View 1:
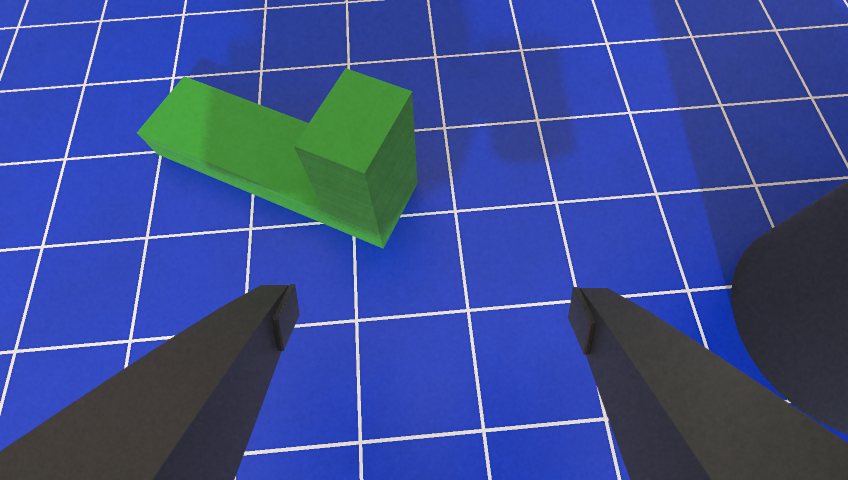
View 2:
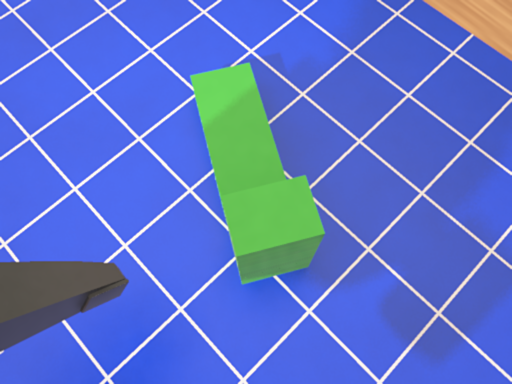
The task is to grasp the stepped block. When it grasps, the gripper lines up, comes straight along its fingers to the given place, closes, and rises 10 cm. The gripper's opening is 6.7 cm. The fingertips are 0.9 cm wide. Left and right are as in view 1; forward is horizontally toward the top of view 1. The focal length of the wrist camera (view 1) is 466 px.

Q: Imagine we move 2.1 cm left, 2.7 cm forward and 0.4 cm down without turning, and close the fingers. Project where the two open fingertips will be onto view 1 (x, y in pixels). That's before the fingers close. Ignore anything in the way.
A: (238, 210) and (477, 211)

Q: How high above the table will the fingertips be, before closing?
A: 4.7 cm

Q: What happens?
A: The fingers miss it, and close on air.
